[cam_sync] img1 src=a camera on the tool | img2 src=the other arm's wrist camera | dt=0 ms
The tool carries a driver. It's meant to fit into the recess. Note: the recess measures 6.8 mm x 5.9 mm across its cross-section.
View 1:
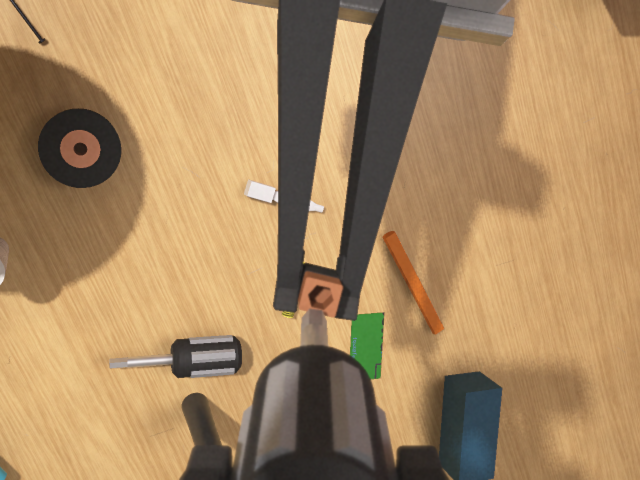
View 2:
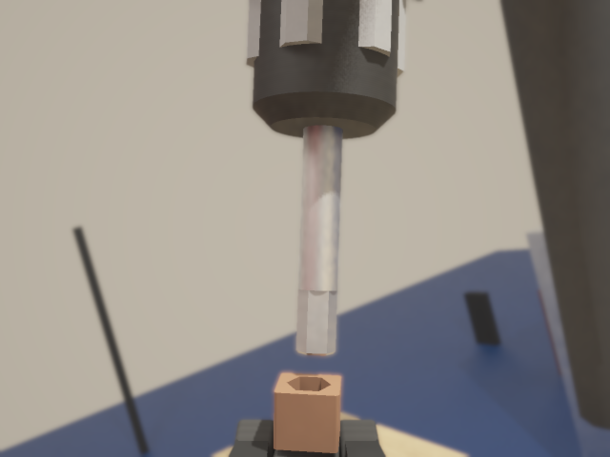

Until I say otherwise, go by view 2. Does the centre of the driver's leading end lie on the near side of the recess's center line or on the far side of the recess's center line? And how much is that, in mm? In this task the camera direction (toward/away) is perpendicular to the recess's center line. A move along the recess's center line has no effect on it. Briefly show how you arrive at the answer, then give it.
View 2: tip at [315, 353], recess at [308, 383]
View 1: tip at [314, 318], recess at [320, 297]
Let g be the gap along the axis, d the offset away from view 2's camera, and s the offset to the right in view 2
s ≈ 0.9 mm
In view 2 it looks 4.7 mm out along the axis: 0.94 g + 0.35 d = 4.7
In view 1 it looks 4.7 mm out along the axis: 0.22 g + 0.9 d - 0.38 s = 4.7
Solving: g = 3.2 mm, d = 4.8 mm
=> 4.8 mm to the far side
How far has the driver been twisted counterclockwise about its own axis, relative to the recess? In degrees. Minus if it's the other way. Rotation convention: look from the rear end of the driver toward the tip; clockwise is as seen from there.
7
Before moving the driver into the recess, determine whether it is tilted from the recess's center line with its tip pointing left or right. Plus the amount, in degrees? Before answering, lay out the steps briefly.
Tip at [315, 353]
50 mm back along its center line: [326, 41]
If it were straight, that would be at [322, 26]
The difference has a component of 4.7 px right
At about 6.45 px/mm, that's 4.7 / 6.45 = 0.7 mm
Its rear end leans asin(0.7 / 50) = 1° that way, so its tip points left
=> 1° left
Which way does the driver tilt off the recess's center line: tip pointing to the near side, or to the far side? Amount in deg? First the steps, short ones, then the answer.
If it were straight, the driver would be seen about 72° from end-on
It's seen about 82° from end-on
Its rear end leans 82 - 72 = 10° to the far side, so its tip points to the near side
=> 10° to the near side
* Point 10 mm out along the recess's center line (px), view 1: [322, 306]
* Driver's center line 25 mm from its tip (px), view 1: [314, 366]
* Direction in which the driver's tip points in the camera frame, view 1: [-0.01, -0.28, 0.96]
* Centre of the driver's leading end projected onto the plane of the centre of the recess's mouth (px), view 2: [315, 372]
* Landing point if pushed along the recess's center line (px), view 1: [313, 315]
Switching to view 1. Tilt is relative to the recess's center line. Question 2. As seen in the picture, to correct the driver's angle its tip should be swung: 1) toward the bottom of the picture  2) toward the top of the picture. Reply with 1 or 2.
1
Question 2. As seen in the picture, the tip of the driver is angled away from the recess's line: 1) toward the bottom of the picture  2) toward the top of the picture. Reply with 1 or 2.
2
